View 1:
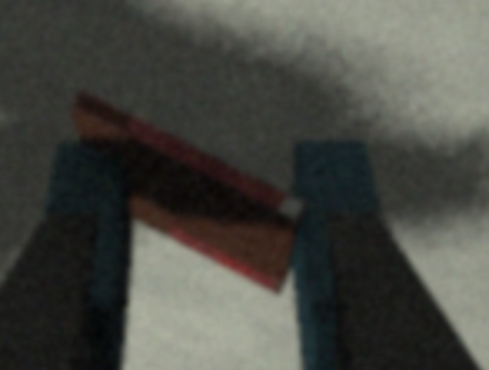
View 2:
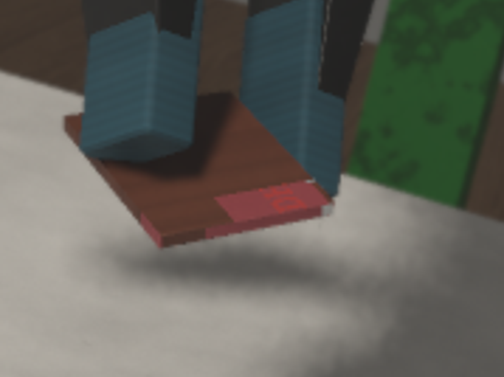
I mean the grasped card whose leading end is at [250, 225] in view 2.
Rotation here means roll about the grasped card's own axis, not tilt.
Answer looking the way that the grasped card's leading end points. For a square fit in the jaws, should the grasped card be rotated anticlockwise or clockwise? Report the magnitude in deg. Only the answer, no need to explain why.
Anticlockwise, 28°
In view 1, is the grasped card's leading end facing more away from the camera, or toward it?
Away
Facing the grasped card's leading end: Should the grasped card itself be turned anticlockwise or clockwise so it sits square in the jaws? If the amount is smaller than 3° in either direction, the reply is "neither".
Clockwise
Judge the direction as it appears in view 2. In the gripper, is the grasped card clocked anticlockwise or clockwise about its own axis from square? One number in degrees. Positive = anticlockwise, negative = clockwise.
28
